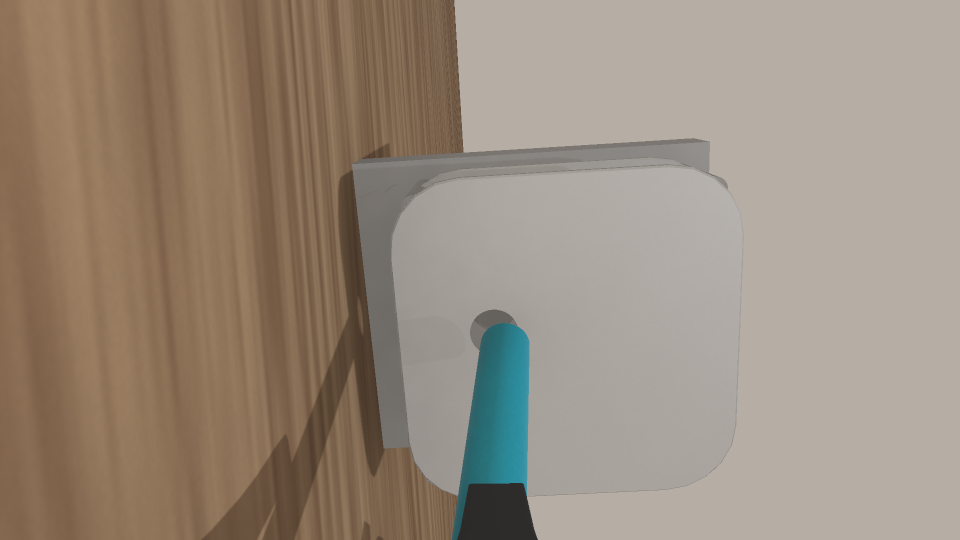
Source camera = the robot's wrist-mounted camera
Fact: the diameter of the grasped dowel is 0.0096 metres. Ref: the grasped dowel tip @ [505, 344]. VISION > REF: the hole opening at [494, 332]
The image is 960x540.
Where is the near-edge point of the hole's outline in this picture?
[492, 309]
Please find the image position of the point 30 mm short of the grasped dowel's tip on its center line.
[496, 442]
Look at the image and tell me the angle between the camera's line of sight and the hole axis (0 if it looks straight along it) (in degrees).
20°
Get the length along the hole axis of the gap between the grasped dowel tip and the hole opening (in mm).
6.8 mm
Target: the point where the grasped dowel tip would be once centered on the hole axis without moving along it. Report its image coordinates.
[494, 344]
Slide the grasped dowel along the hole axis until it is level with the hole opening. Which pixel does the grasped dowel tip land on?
[504, 332]
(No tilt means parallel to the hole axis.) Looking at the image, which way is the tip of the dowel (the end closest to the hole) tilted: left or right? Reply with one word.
right
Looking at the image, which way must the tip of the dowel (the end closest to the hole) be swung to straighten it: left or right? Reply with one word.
left
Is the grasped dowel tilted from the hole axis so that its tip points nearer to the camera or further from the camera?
nearer
